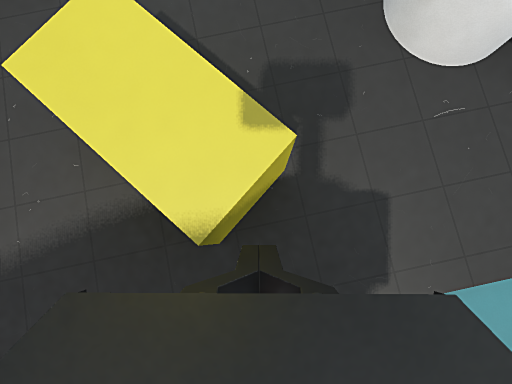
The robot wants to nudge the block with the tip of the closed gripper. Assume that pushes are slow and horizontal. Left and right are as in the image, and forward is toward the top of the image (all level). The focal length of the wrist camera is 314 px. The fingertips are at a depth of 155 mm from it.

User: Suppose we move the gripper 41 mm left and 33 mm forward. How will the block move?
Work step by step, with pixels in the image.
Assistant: The push goes from [259, 256] to [179, 191].
In the image, it goes mostly left.
The center of mass is at [168, 126]. Projected to the push's height, it's at [165, 123].
The push's line passes below the center of mass.
Pushing left, below the center of mass, turns it clockwise.
Answer: It slides, and turns clockwise by about 15° (seen from above).

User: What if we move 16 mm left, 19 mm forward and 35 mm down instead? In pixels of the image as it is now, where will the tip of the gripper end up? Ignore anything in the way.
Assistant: [233, 221]

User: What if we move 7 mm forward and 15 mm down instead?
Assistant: [259, 242]

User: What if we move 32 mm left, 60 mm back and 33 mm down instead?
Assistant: [203, 361]
